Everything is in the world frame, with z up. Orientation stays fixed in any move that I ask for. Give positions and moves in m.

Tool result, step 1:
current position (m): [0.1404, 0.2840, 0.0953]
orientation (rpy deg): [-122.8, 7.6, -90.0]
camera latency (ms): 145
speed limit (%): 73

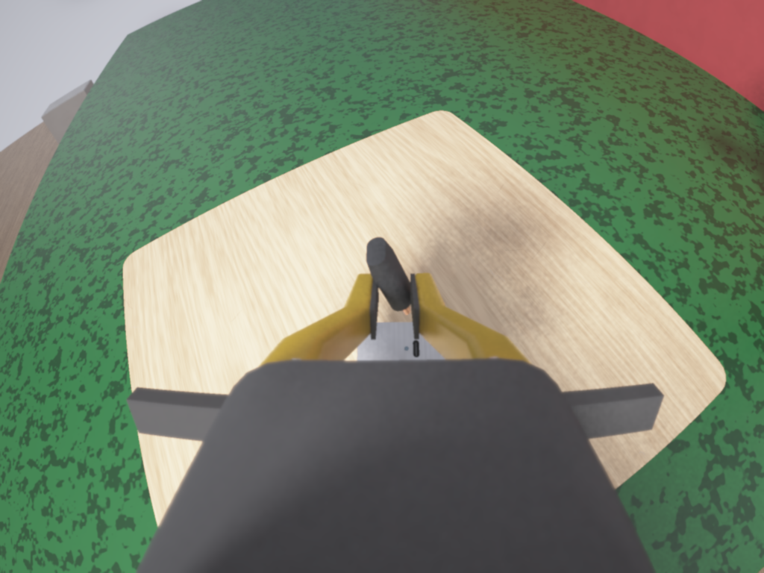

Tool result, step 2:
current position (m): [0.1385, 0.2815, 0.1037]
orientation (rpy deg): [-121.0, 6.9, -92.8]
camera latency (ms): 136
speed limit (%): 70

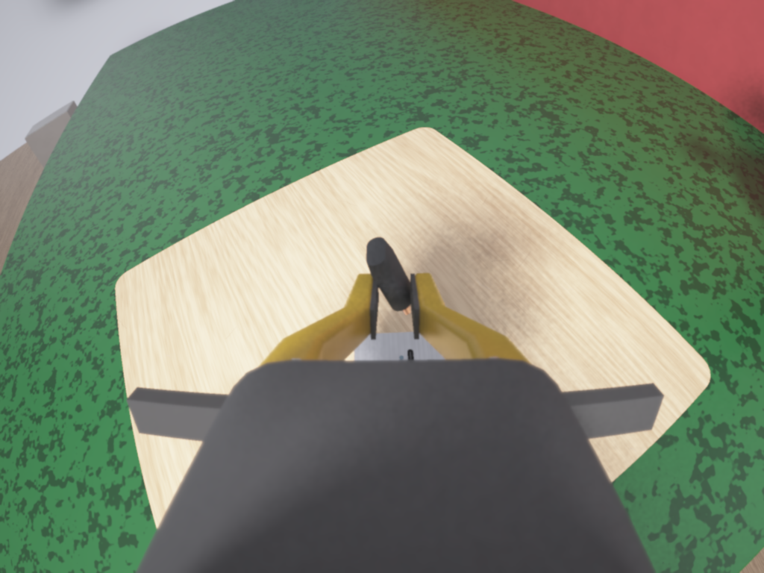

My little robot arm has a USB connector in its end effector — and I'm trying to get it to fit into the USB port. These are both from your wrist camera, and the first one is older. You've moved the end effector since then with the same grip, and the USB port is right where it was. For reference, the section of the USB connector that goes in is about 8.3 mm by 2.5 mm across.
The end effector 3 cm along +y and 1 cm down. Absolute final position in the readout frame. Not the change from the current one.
[0.1385, 0.3115, 0.0937]
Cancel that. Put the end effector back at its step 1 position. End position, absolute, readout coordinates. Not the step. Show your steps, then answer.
Now at [0.1385, 0.2815, 0.1037]
Move by [0.0019, 0.0025, -0.0084]
x: 0.1385 + 0.0019 = 0.1404
y: 0.2815 + 0.0025 = 0.2840
z: 0.1037 - 0.0084 = 0.0953
Answer: [0.1404, 0.2840, 0.0953]
